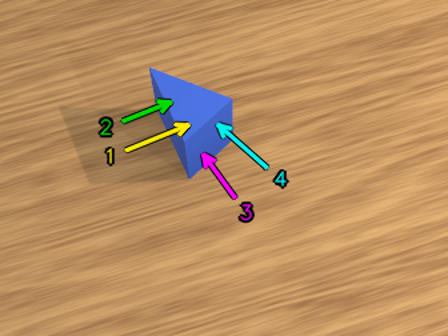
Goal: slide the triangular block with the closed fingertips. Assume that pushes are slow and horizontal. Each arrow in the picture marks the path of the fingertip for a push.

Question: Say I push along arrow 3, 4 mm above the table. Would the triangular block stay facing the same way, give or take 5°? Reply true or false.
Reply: true

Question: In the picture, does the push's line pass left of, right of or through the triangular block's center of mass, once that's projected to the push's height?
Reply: Through it

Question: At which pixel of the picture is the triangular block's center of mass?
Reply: (190, 123)

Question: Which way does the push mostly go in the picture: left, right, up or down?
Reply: up

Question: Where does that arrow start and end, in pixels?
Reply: From (234, 197) to (203, 154)
